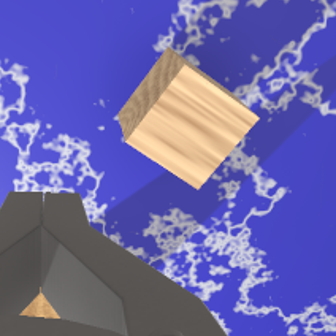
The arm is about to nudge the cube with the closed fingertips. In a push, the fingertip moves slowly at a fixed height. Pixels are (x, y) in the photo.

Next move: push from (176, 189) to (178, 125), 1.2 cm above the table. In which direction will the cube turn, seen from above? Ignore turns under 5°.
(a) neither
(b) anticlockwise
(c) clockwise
b
